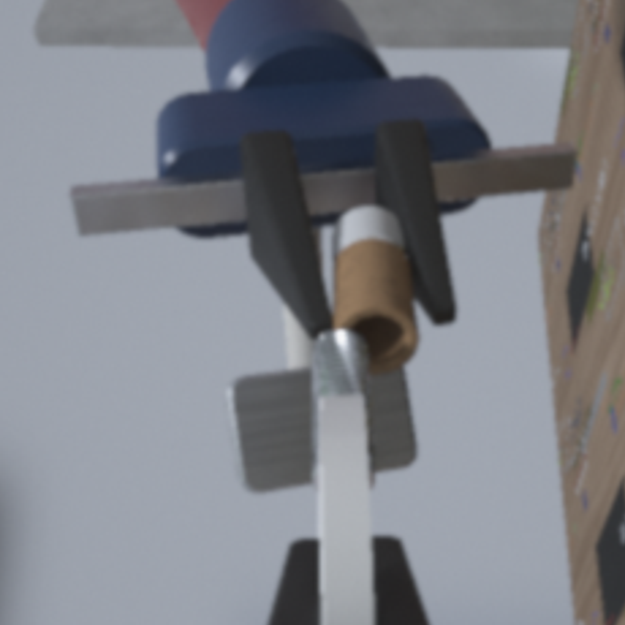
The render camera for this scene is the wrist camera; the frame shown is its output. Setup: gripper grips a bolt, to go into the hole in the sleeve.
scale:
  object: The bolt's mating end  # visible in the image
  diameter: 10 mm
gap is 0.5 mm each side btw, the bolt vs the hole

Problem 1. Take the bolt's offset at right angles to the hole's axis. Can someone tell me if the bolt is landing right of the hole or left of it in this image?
It's landing left of it.
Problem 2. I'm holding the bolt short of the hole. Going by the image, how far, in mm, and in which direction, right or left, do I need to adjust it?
7 mm, right
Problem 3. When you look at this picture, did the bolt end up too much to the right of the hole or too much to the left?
left
